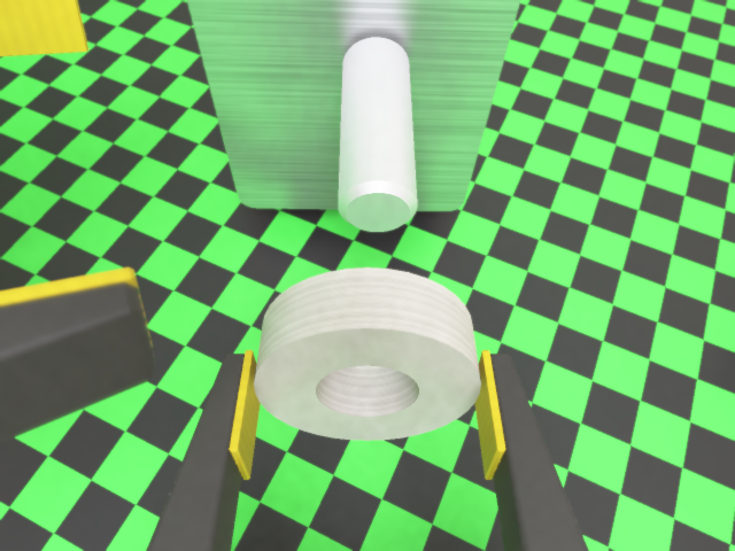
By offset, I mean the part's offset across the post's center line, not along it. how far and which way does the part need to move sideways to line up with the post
2.6 mm right

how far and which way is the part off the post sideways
2.6 mm left

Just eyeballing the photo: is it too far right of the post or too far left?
It's too far left.

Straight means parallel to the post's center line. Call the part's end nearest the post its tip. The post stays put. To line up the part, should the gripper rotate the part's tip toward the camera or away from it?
Rotate the tip 9° toward the camera.
